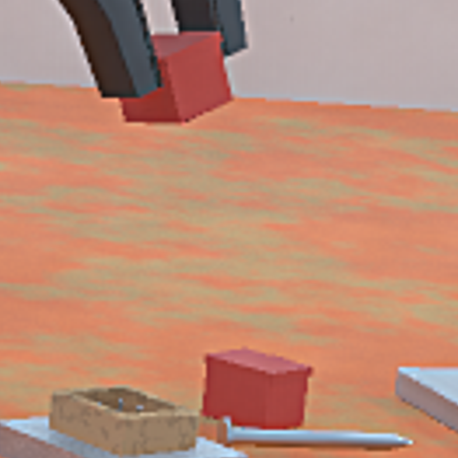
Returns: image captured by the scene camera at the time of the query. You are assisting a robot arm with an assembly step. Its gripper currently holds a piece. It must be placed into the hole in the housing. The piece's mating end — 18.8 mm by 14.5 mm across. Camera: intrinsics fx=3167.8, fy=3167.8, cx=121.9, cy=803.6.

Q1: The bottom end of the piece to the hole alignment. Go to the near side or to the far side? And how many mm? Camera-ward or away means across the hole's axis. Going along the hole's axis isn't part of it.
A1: Hard to tell from this view: probably between 7.0 mm to the near side and 7.0 mm to the far side. A closer look or another angle would help.
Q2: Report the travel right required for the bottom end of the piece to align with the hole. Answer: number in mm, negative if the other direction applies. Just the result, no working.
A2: -5.0
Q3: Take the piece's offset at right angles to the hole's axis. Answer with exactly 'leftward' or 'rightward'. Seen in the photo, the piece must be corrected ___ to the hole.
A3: leftward
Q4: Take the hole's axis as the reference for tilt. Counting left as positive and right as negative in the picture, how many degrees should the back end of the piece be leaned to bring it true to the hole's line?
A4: -20°
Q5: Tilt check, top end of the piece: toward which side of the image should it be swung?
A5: Right
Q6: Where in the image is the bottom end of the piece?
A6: [179, 111]
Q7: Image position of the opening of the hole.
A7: [125, 400]
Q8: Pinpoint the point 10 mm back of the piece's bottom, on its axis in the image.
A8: [167, 65]
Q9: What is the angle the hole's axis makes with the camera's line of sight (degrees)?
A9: 77
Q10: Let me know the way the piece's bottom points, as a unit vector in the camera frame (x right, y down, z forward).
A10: [0.26, 0.87, 0.42]
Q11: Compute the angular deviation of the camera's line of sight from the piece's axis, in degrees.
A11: 77
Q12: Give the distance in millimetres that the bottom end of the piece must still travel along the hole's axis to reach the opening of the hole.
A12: 61.5 mm
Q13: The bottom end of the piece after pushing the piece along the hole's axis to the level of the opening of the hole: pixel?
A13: [149, 401]
